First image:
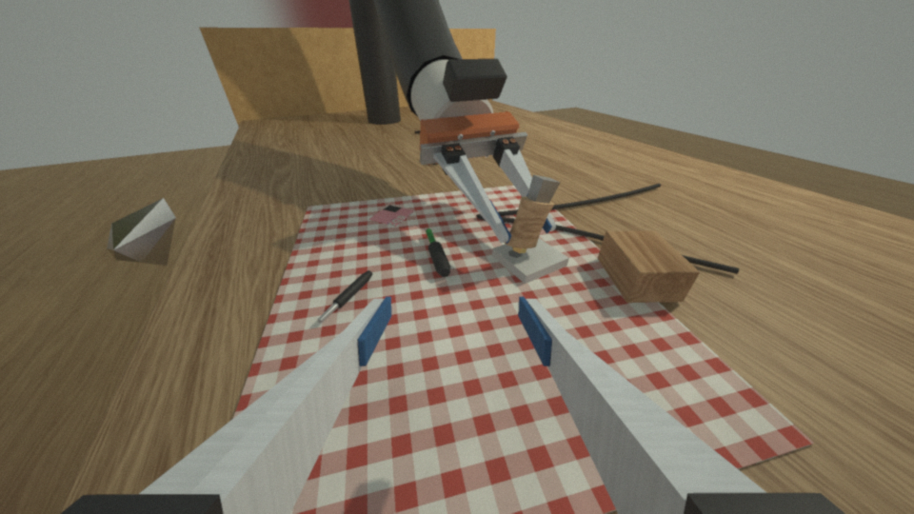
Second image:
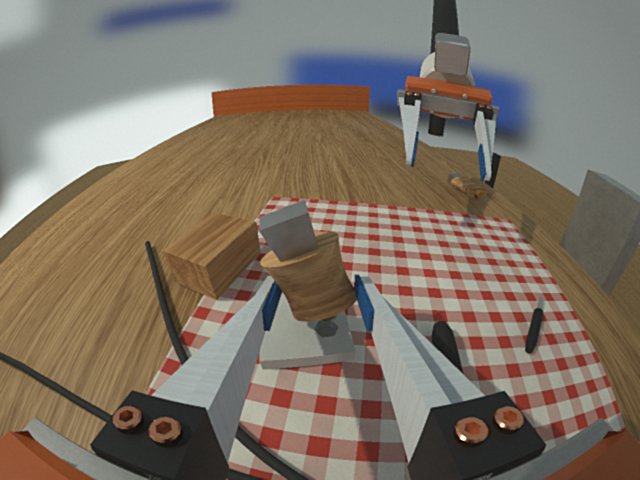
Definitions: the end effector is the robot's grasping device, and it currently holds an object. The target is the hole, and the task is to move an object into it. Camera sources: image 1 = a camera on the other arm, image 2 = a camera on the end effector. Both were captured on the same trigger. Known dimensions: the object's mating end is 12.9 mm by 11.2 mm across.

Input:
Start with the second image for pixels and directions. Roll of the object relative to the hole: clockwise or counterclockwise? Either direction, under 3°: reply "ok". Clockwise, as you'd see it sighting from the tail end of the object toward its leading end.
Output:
ok

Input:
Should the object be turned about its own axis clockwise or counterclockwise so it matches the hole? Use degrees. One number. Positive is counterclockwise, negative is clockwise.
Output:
0

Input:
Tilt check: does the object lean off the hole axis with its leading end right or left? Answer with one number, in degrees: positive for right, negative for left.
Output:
18

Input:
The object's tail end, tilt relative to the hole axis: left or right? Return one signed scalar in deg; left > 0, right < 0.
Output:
18

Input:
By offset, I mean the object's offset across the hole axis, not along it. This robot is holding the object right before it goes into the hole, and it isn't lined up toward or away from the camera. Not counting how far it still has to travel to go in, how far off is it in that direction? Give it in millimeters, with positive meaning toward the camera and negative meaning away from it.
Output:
-5.0 mm

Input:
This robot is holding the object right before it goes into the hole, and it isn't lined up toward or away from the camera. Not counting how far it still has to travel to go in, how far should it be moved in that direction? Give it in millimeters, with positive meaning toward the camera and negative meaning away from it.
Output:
+5.0 mm

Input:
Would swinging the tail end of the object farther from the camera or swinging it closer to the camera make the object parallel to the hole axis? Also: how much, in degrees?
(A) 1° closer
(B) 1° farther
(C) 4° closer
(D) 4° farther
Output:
D

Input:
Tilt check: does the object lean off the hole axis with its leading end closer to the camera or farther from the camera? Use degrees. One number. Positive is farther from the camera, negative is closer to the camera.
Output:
4
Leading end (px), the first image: (518, 250)
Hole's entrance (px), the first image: (515, 253)
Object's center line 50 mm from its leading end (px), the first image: (541, 193)
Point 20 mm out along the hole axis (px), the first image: (518, 233)
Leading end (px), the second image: (328, 312)
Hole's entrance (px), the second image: (326, 328)
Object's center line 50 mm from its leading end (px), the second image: (293, 237)
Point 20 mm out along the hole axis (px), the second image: (327, 302)
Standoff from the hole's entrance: 7.0 mm
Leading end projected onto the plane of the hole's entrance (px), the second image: (328, 321)
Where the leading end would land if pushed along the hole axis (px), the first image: (517, 257)

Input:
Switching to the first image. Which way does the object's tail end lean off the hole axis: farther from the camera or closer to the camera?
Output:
Farther

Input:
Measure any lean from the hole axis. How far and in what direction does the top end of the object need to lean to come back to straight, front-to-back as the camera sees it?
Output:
13° toward the camera

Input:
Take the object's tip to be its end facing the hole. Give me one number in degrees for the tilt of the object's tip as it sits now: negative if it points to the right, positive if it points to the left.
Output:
+13°

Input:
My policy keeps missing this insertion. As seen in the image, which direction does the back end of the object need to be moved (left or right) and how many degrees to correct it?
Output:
Left, 13 degrees
